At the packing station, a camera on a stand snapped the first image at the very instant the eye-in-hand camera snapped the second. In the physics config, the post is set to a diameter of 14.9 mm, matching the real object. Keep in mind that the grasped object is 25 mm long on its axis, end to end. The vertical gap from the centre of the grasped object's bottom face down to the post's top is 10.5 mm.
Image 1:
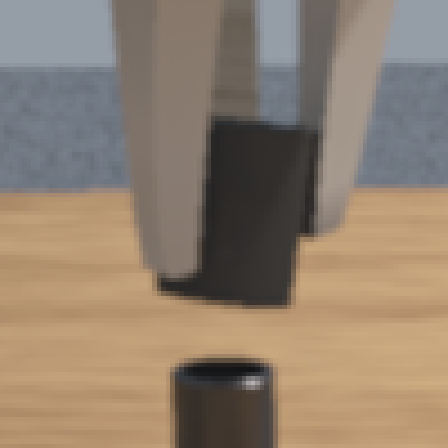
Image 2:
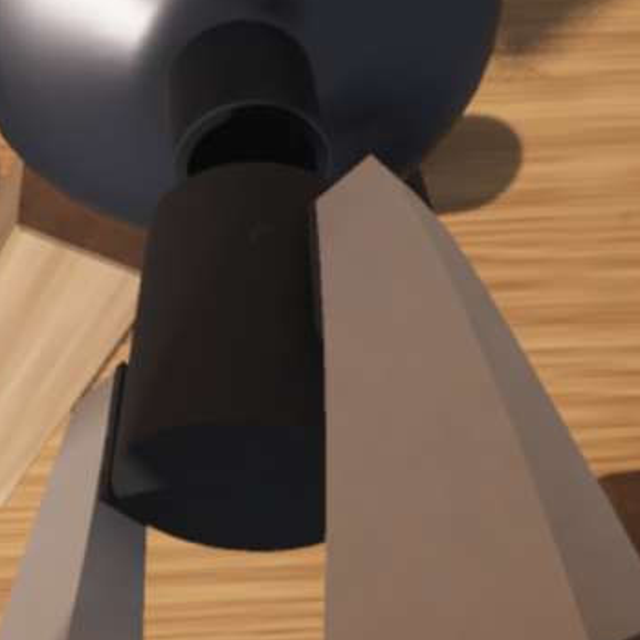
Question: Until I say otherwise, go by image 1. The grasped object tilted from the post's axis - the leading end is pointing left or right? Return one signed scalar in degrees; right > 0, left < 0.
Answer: -8

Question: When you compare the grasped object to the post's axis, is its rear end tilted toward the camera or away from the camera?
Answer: away

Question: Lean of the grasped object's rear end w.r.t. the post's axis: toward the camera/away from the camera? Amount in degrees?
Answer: away, 9 degrees

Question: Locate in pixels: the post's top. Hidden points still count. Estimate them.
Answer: (223, 369)

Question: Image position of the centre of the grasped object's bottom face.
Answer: (222, 298)

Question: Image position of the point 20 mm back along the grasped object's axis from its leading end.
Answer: (239, 156)

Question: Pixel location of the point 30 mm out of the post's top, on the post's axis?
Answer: (219, 163)

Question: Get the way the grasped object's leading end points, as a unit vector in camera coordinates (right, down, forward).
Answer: [-0.12, 0.98, 0.13]

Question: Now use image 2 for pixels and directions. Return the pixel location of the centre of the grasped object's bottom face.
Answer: (260, 241)

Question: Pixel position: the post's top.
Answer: (252, 170)

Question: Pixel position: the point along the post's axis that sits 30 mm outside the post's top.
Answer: (285, 408)

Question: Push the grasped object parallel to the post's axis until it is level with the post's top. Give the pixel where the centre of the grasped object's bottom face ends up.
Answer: (250, 169)

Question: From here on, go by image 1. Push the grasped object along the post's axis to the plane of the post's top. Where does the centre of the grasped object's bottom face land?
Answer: (224, 370)

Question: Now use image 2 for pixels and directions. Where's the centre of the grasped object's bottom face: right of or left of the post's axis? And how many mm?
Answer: 0 mm
